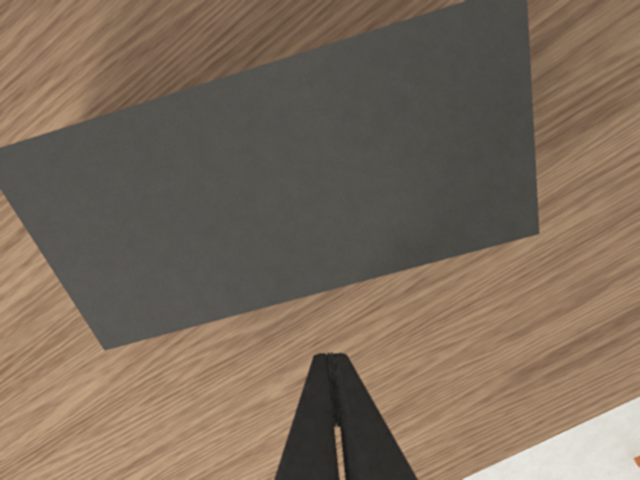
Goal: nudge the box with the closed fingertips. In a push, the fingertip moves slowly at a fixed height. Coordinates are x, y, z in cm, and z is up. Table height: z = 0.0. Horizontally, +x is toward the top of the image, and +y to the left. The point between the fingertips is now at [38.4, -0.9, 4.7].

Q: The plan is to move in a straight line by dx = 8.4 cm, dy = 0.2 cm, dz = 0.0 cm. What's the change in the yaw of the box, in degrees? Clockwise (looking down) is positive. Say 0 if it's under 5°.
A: -23

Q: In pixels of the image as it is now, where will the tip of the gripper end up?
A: [325, 142]

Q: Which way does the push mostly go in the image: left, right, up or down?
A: up

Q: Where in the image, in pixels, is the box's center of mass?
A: [283, 177]
